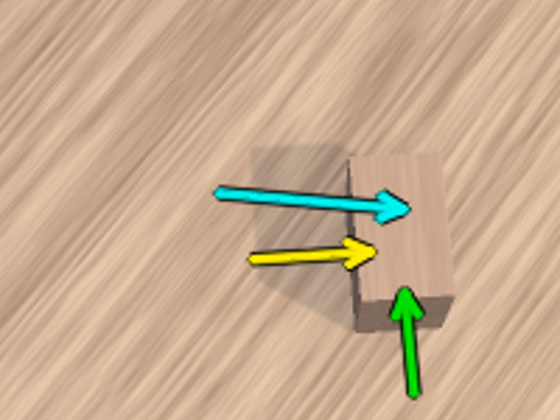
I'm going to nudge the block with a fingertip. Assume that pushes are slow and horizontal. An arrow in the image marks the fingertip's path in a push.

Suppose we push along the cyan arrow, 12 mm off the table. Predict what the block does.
It slides, and turns clockwise by about 65° (seen from above).
